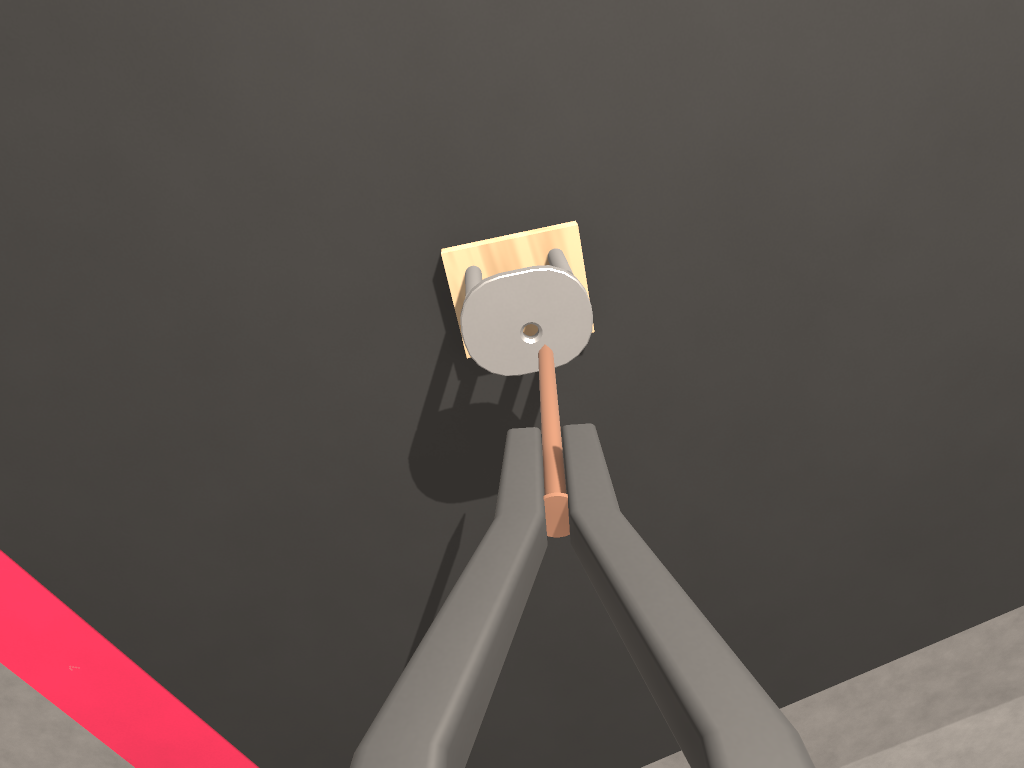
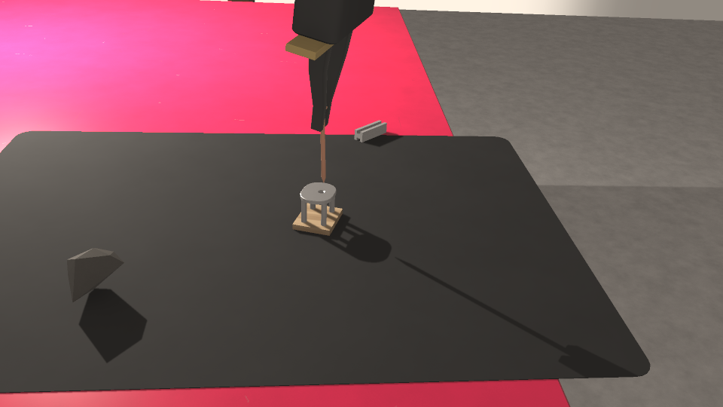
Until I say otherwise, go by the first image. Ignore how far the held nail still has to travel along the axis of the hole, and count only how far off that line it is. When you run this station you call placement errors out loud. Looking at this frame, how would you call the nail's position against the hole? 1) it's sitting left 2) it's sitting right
2
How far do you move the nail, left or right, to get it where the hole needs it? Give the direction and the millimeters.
3 mm left
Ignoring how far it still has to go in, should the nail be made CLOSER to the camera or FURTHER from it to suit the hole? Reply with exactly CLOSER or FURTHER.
CLOSER
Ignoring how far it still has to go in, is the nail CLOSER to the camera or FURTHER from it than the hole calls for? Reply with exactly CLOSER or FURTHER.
FURTHER
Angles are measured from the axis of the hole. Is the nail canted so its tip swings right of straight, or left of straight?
Right
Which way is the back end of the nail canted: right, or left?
It's canted left.
